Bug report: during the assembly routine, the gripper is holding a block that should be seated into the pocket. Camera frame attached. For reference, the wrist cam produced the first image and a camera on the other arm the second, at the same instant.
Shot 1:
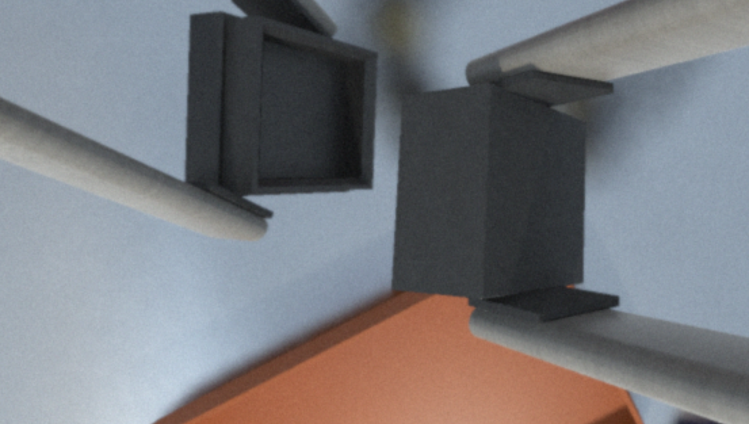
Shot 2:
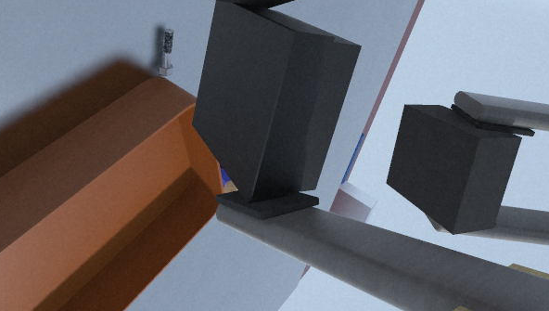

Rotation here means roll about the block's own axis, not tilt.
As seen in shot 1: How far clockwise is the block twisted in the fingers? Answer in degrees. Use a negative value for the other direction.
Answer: 5
